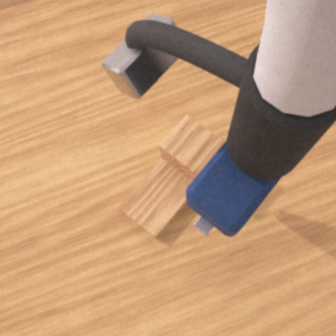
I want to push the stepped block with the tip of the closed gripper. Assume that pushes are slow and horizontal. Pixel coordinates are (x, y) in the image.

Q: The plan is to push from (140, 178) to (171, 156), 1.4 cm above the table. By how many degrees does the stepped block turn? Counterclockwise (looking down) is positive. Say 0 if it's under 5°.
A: -10
